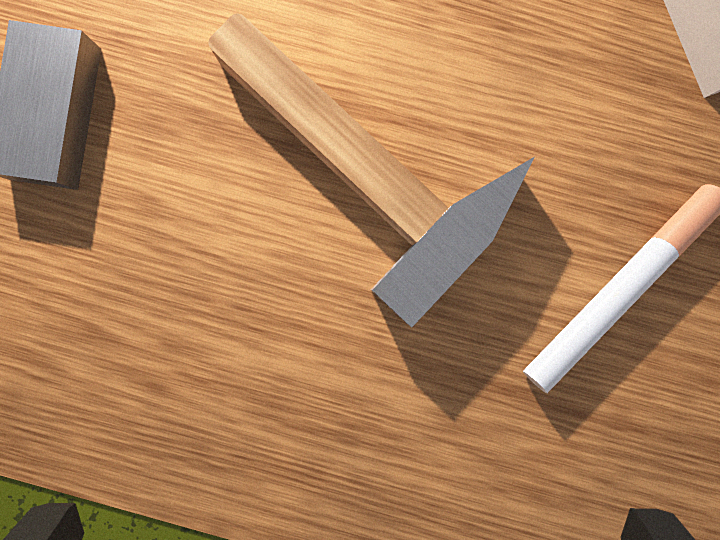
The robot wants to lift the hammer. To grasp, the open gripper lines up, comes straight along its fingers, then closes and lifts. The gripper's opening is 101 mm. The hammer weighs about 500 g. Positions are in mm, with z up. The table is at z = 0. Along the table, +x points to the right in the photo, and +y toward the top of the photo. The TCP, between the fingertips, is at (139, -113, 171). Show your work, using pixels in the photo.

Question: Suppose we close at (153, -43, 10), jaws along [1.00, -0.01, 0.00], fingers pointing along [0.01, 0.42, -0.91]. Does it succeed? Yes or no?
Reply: Open fingertips: (286, 234) and (476, 237)
Their height above the table: 10 mm
Way in: a finger hits the hammer at (485, 248).
Answer: No
